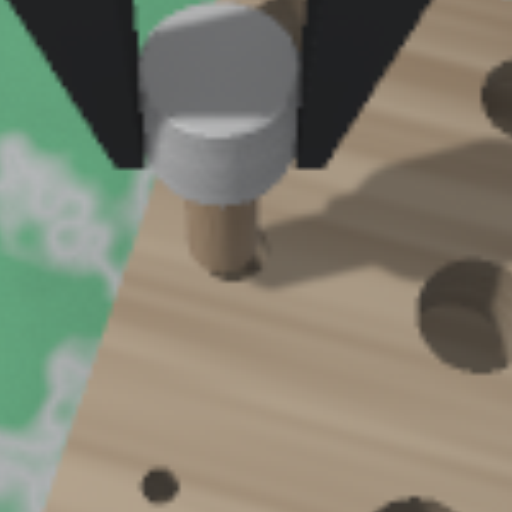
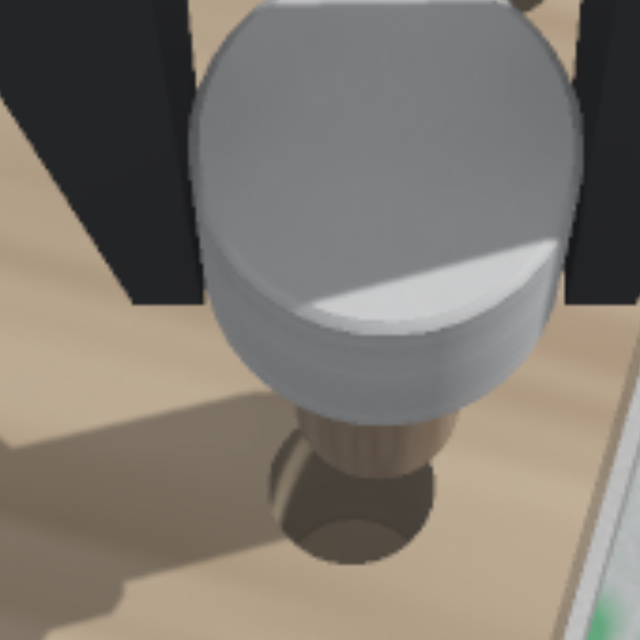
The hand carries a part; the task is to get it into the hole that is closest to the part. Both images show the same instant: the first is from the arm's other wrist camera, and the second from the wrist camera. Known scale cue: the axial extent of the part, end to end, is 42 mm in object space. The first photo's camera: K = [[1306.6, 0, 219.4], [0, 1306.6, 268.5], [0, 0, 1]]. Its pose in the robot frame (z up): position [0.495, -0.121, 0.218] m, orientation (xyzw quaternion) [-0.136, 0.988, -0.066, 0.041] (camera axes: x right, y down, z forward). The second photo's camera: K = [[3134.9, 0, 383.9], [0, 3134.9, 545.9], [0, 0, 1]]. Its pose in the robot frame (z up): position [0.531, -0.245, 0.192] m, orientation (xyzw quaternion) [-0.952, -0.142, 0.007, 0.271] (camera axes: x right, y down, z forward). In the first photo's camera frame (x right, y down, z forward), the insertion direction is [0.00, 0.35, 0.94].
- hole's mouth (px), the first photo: (233, 249)
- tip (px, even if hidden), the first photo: (223, 245)
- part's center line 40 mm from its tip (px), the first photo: (219, 77)
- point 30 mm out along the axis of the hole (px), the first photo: (235, 158)
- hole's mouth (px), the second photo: (351, 486)
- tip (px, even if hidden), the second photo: (376, 404)
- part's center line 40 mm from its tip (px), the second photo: (385, 160)
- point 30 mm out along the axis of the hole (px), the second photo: (345, 281)
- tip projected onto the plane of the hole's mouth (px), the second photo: (377, 449)
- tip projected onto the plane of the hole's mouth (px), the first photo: (222, 264)

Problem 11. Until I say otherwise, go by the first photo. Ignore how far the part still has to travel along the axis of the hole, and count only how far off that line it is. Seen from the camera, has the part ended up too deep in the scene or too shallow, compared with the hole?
Too shallow

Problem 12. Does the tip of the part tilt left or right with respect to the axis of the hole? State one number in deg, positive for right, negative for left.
1

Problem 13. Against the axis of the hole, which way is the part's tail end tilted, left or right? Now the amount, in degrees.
left, 1°

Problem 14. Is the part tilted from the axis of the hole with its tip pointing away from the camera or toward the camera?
toward

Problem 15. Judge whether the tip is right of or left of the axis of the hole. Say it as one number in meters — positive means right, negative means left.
-0.001

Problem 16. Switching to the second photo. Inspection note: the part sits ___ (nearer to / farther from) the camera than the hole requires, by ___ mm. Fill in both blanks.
Farther from, 2 mm

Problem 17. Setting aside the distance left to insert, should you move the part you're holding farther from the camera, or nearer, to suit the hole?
Nearer
